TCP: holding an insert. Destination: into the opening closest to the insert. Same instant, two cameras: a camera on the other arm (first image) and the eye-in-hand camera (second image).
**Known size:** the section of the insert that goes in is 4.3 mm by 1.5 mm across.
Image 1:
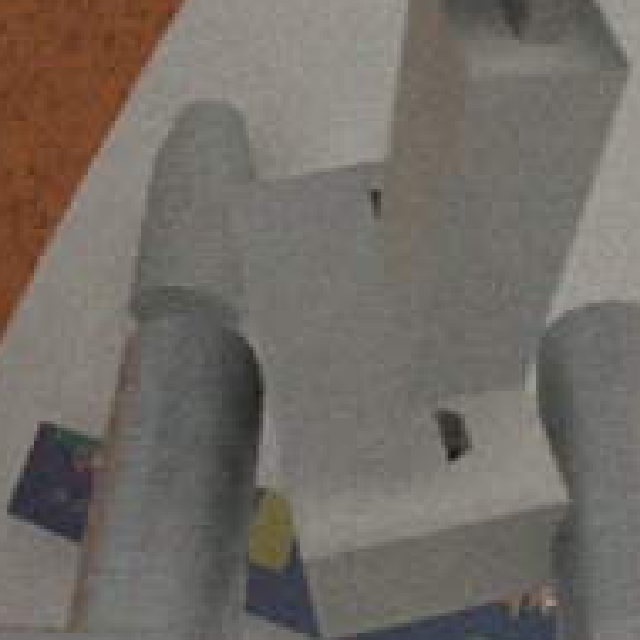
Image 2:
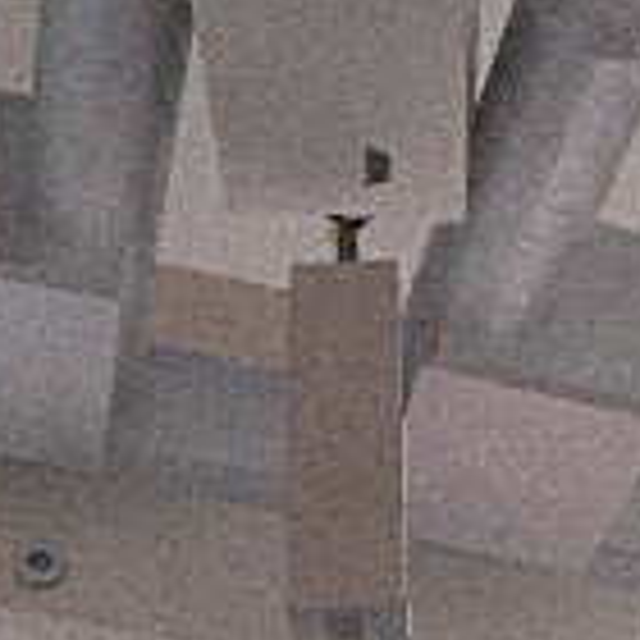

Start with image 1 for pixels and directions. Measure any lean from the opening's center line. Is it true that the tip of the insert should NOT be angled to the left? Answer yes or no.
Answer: yes
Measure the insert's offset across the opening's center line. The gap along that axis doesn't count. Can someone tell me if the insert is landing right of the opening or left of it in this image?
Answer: It's landing left of it.
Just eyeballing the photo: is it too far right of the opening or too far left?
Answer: It's too far left.
